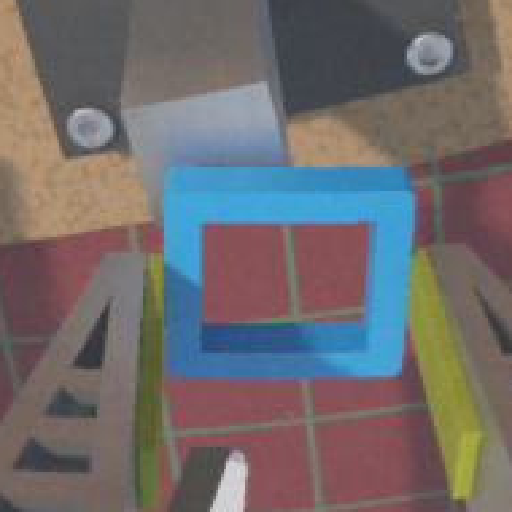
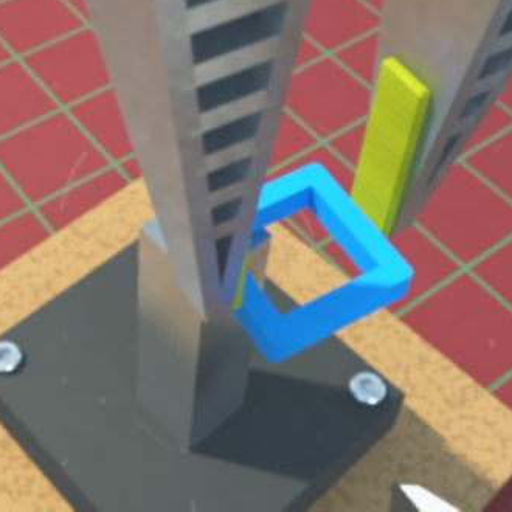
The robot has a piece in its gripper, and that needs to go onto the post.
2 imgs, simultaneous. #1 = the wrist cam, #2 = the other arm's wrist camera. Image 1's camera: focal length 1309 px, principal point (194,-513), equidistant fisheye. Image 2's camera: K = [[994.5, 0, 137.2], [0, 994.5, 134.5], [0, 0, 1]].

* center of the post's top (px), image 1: (210,157)
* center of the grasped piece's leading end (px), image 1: (285,261)
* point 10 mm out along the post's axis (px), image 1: (211,210)
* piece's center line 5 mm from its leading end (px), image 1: (286,288)
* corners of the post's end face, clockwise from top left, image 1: (120,110), (266,81), (297,200), (155,228)
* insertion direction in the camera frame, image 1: [0.00, -0.01, 1.00]
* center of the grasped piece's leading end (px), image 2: (293,268)
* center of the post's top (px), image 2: (205,231)
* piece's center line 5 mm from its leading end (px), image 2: (296,248)
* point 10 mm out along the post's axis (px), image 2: (209,189)
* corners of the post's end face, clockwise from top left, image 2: (139,227), (206,180), (272,234), (204,286)
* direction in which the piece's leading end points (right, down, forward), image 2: [0.02, 0.67, 0.75]
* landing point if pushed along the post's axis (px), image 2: (293,271)
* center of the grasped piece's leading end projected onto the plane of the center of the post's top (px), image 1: (285,257)
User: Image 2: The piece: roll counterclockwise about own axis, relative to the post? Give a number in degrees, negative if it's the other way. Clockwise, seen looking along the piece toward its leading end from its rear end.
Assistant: -13
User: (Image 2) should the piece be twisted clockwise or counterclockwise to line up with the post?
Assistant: counterclockwise
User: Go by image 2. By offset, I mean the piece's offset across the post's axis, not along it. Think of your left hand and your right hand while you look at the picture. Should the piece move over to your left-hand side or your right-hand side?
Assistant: It should move over to the left-hand side.
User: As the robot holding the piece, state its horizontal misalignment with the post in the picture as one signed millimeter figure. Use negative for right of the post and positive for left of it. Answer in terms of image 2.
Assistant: -13.8 mm
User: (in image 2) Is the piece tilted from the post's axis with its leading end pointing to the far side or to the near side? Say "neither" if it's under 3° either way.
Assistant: neither
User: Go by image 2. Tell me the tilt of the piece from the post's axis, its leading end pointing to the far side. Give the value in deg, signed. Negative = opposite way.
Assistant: +2
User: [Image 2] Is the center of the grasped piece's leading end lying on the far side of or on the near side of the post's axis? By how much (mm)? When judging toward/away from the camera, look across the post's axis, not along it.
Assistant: 4.8 mm to the near side
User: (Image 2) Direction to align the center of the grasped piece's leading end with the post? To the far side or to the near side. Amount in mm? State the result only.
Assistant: 4.8 mm to the far side
